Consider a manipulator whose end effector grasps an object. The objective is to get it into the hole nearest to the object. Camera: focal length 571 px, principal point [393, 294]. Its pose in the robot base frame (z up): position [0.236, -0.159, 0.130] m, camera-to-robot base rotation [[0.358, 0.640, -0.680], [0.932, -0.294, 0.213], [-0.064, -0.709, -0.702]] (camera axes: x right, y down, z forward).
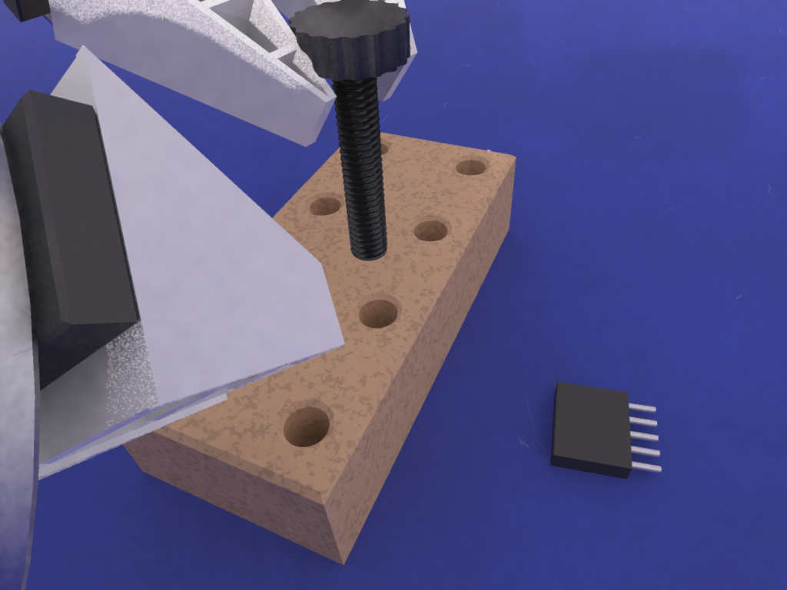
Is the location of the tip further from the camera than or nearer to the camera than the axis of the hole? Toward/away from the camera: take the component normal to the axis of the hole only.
Further

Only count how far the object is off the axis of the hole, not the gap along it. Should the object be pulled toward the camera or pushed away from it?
pulled

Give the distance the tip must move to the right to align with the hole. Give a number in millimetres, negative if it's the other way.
+0.3

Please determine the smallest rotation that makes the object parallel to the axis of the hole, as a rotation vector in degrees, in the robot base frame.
[2, 1, 0]

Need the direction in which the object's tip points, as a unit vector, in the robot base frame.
[0.02, -0.03, -1.00]

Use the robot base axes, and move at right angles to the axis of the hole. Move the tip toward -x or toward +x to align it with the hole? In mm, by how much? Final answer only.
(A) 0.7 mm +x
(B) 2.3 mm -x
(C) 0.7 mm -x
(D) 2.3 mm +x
D

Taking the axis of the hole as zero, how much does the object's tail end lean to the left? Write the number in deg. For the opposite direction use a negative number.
-2

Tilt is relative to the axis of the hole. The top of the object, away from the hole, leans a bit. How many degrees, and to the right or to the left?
2° to the right

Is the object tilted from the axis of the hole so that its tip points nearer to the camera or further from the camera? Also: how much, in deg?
Nearer, 2°
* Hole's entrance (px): [377, 310]
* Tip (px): [369, 250]
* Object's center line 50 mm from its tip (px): [352, 61]
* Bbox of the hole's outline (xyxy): [358, 296, 397, 325]
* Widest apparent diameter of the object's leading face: 36 px
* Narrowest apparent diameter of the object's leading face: 22 px
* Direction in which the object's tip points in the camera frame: [0.04, 0.73, 0.68]
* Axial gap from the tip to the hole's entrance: 21.0 mm
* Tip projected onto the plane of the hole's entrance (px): [376, 304]
